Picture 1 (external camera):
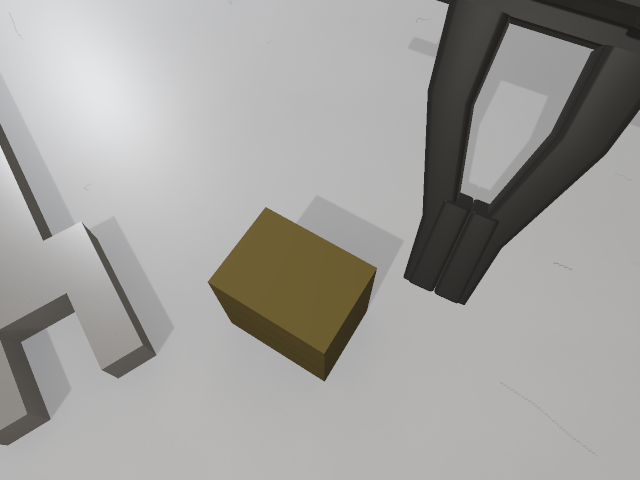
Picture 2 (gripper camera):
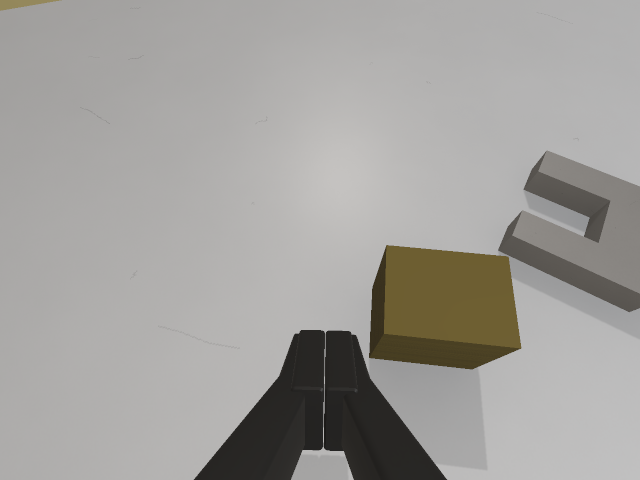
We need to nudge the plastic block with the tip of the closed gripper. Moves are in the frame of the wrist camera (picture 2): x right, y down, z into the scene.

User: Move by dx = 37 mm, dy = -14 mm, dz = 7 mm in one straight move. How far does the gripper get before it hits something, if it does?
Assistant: About 9 mm

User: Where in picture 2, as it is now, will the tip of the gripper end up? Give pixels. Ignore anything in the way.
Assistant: (436, 306)
